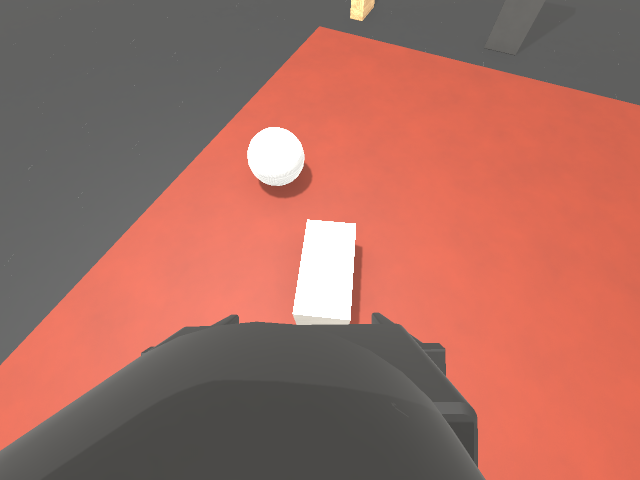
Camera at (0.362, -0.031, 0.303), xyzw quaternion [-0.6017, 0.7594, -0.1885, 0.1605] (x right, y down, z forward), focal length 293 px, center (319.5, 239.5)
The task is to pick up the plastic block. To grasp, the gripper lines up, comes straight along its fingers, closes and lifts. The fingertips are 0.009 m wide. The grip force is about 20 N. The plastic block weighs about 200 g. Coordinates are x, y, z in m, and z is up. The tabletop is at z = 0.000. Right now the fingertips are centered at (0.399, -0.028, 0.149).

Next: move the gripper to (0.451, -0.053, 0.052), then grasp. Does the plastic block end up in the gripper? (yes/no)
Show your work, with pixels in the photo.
Open fingertips: (288, 283) and (365, 282)
Their height above the table: 0.052 m
Way in: clear.
Between the pads: nothing. They close 0.006 m short of it.
Answer: no

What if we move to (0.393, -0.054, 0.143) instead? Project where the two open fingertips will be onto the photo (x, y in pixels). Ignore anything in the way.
(291, 324) and (420, 323)

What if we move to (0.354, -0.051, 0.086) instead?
(305, 405) and (413, 404)
